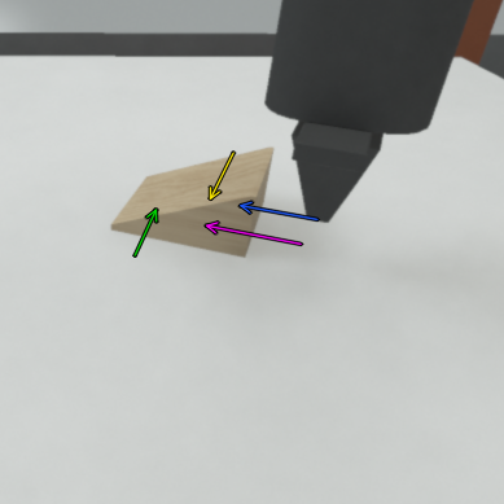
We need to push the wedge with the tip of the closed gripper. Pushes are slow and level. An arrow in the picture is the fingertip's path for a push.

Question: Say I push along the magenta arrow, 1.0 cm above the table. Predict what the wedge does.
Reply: It slides, and turns clockwise by about 25° (seen from above).
